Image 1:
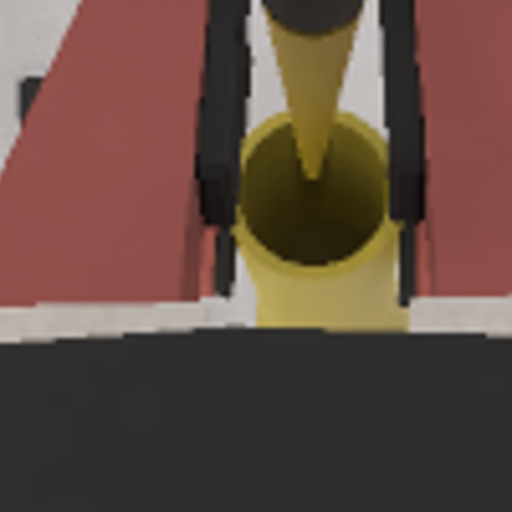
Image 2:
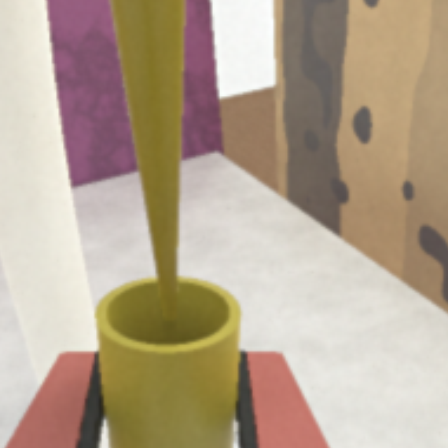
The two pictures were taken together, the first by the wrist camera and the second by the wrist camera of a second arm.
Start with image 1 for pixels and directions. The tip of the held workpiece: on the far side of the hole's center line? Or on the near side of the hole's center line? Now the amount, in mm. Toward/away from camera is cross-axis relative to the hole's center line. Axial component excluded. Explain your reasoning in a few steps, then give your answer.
Image 1: tip at x=311, y=171, hole at x=313, y=190
Image 2: tip at x=170, y=317, hole at x=168, y=310
Let g be the gap along the axis, d the offset away from image 1's camera, and s the offset to the right in image 1
s ≈ 0.1 mm
In image 1 it looks 1.9 mm out along the axis: 0.27 g + 0.96 d = 1.9
In image 2 it looks -0.8 mm out along the axis: 0.86 g - 0.51 d - 0.08 s = -0.8
Solving: g = 0.2 mm, d = 1.9 mm
Answer: Far side, 1.9 mm

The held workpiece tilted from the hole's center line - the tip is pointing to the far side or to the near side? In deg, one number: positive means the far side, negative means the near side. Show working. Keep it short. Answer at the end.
Tip at x=311, y=171
30 mm back along its center line: x=312, y=57
If it were straight, that would be at x=297, y=71
The difference has a component of 11.6 px to the far side
At about 11.18 px/mm, that's 11.6 / 11.18 = 1.0 mm
Its tail end leans asin(1.0 / 30) = 2° that way, so its tip points to the near side
Answer: -2

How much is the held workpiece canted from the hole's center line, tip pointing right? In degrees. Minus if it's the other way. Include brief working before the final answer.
Tip at x=311, y=171
30 mm back along its center line: x=312, y=57
If it were straight, that would be at x=297, y=71
The difference has a component of 16.7 px right
At about 11.9 px/mm, that's 16.7 / 11.9 = 1.4 mm
Its tail end leans asin(1.4 / 30) = 3° that way, so its tip points left
Answer: -3

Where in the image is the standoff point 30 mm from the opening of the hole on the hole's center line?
x=299, y=94

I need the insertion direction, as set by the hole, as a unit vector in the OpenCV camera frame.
[0.04, 0.43, 0.90]

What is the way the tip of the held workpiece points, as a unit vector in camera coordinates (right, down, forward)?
[0.00, 0.46, 0.89]

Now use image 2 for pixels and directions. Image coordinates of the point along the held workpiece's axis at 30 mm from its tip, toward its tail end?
x=150, y=44

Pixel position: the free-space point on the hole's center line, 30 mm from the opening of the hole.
x=161, y=39

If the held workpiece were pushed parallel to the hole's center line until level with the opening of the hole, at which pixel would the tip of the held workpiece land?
x=170, y=318

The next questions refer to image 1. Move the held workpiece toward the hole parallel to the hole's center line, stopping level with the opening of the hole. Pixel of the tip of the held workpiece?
x=311, y=172
